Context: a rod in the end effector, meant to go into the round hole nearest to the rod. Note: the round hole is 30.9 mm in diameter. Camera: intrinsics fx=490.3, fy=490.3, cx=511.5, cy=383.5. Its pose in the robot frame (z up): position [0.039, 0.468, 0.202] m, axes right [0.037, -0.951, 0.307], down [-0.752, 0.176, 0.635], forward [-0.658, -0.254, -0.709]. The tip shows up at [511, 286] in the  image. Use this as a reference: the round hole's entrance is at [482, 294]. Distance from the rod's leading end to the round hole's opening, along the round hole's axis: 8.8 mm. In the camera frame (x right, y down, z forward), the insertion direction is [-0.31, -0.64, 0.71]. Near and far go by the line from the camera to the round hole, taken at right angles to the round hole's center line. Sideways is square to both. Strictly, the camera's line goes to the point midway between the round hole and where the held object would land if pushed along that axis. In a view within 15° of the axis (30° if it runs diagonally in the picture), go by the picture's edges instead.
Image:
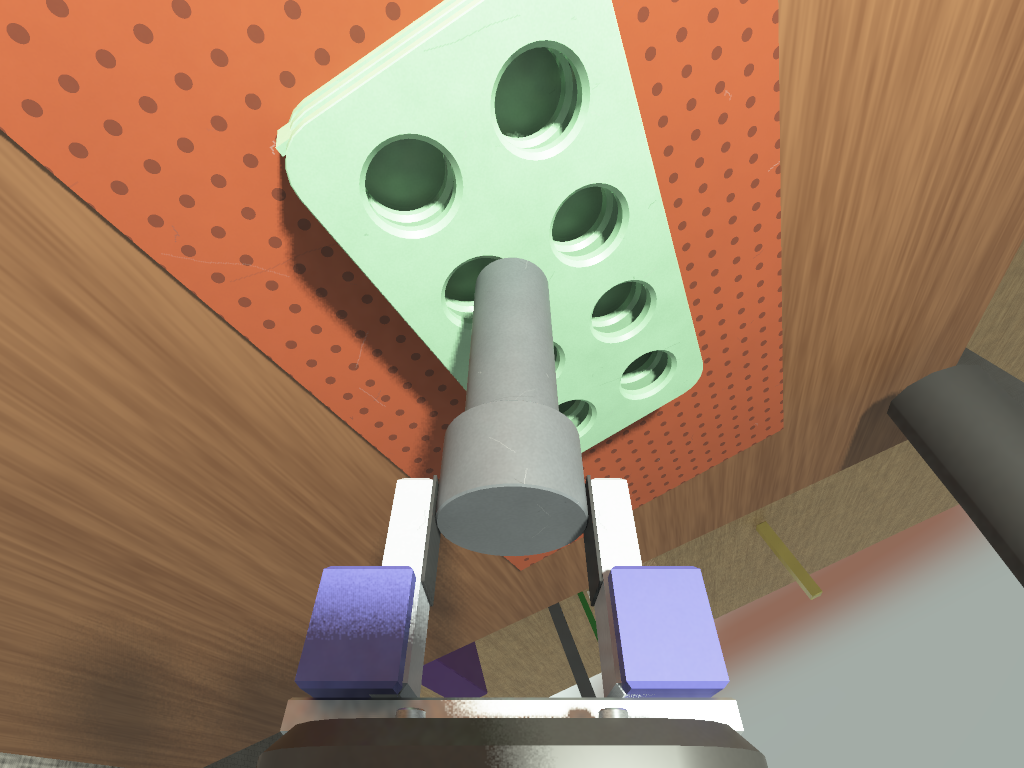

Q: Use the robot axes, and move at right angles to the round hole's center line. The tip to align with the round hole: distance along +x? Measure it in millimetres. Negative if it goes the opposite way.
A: -7.7
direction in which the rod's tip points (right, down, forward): [0.00, -0.74, 0.67]
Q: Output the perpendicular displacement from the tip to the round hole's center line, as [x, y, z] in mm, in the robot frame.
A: [-7.7, 9.4, 0.0]
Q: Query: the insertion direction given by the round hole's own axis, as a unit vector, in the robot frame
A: [0.00, 0.00, -1.00]
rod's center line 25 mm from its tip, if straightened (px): [533, 320]
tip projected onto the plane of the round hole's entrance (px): [505, 275]
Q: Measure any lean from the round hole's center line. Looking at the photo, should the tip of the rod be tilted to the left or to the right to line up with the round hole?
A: To the left.
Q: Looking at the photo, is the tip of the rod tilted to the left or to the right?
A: To the right.
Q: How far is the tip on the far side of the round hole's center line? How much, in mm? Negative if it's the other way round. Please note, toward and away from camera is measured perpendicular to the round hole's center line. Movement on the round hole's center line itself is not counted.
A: -2.7
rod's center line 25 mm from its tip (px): [511, 328]
